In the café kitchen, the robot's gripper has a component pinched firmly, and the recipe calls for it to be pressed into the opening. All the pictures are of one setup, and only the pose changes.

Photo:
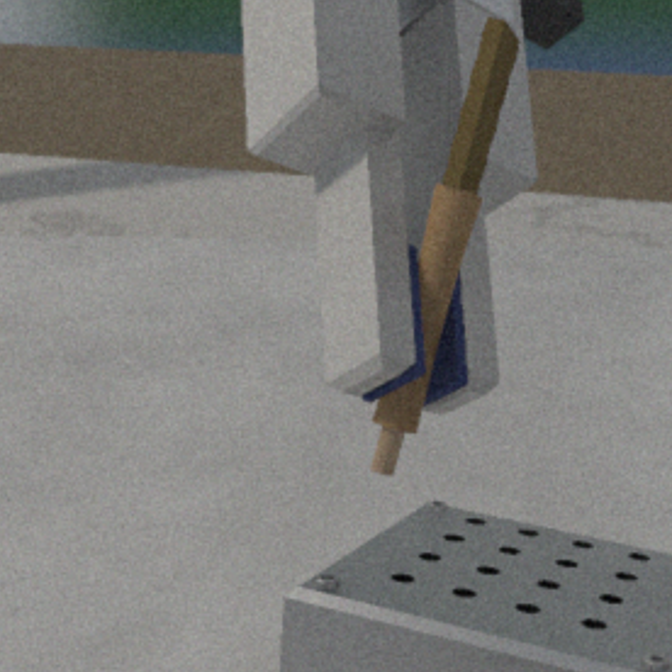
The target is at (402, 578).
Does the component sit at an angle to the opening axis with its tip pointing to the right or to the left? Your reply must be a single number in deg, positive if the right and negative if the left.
-10

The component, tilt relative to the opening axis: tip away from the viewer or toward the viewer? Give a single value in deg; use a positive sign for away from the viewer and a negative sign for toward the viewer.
-7

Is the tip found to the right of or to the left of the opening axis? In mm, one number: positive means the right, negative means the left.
-5.5

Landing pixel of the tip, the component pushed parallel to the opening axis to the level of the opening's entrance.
(371, 590)

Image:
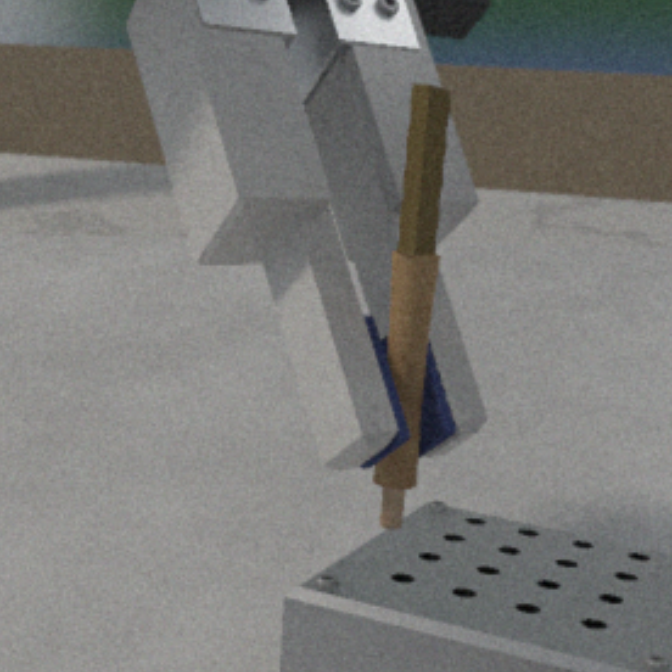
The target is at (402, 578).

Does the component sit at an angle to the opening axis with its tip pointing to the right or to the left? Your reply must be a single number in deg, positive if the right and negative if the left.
0

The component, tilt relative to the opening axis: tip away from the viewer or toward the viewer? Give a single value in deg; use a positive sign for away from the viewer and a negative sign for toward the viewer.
0

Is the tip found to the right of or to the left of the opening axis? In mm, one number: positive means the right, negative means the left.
-3.1

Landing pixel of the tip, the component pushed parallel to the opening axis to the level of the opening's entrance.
(385, 580)

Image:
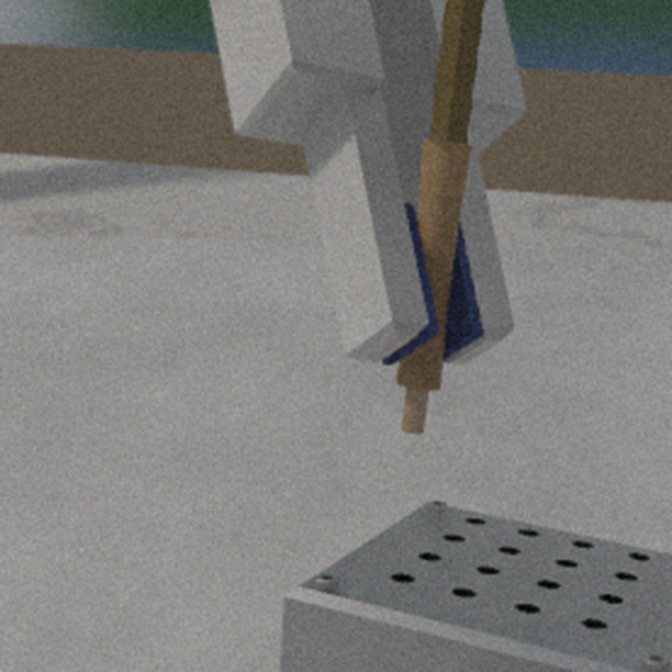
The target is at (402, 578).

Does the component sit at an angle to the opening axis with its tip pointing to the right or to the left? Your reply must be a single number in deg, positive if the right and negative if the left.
-1

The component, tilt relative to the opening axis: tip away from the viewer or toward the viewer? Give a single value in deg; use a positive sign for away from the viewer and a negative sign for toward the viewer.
-2

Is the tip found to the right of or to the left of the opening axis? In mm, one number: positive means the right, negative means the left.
-0.9

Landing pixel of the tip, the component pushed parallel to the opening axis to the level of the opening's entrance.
(397, 579)

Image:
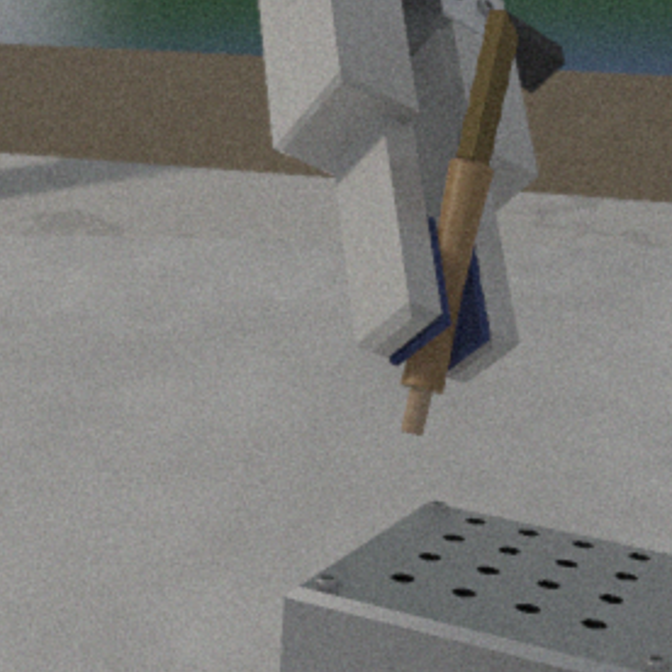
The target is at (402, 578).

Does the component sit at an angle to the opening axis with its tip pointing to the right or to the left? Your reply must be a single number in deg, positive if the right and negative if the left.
-7

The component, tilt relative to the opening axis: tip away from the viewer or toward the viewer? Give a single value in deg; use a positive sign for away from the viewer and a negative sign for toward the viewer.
-17

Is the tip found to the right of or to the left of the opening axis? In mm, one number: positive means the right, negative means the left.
-1.0

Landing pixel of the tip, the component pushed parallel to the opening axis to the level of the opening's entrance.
(397, 575)

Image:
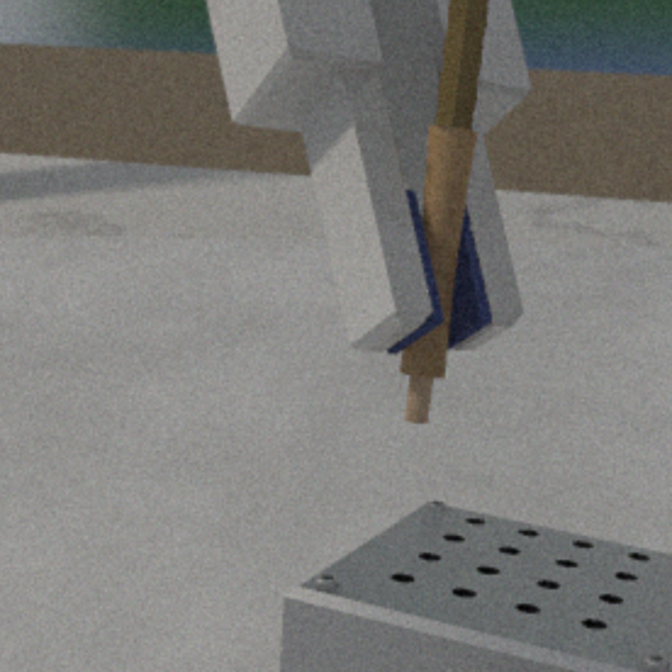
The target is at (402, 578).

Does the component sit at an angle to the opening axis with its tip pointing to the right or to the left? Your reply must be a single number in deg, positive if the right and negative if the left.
-2

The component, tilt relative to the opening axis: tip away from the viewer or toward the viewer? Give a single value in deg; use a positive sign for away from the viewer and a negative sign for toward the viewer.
-4

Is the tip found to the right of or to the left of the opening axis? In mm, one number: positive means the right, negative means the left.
-0.4

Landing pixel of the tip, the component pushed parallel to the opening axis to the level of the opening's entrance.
(399, 583)
